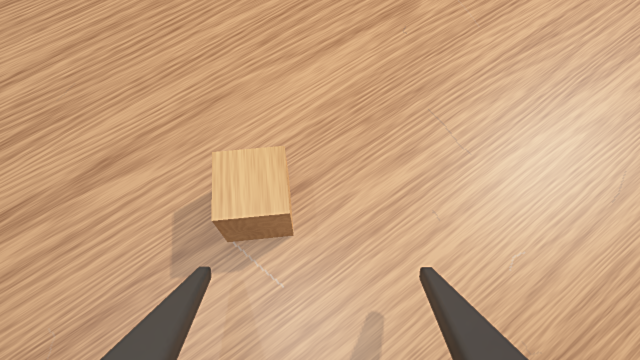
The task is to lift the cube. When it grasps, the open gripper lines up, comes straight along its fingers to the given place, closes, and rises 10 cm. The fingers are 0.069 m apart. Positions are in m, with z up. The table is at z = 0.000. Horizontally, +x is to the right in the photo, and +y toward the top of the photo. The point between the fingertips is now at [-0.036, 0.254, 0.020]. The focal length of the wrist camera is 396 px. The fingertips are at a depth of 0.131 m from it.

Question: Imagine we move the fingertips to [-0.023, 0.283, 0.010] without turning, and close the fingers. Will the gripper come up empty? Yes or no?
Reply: Yes
